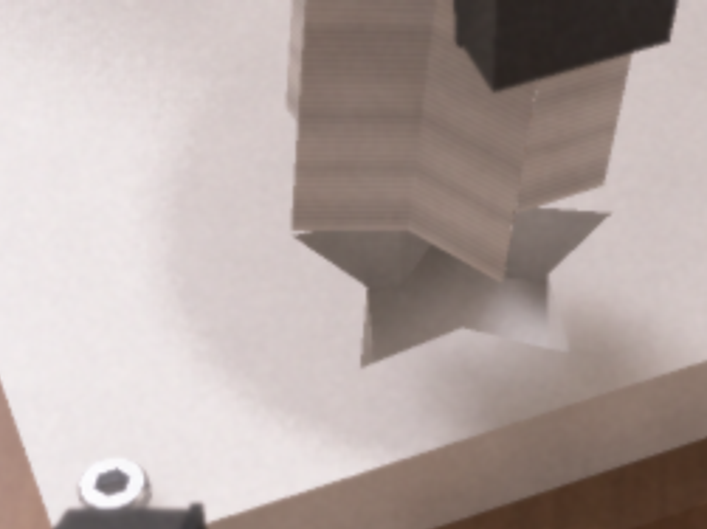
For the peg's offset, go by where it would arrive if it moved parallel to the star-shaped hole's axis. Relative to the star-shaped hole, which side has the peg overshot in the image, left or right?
Left
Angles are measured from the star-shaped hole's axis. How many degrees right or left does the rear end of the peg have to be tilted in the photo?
9° left.
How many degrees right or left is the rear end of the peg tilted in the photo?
9° right.
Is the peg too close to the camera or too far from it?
Too close
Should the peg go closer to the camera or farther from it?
Farther
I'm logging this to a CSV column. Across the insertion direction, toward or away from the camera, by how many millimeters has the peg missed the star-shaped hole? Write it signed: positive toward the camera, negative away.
4.9
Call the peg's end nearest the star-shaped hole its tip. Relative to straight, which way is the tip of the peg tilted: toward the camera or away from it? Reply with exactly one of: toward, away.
toward
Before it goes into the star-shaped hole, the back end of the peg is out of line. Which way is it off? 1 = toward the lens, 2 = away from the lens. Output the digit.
2
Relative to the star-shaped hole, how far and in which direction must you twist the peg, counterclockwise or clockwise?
Twist it 17° counterclockwise.
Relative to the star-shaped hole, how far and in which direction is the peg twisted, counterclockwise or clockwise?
It's twisted 17° clockwise.
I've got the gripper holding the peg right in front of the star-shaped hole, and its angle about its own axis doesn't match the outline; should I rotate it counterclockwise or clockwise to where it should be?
Rotate it 17° counterclockwise.
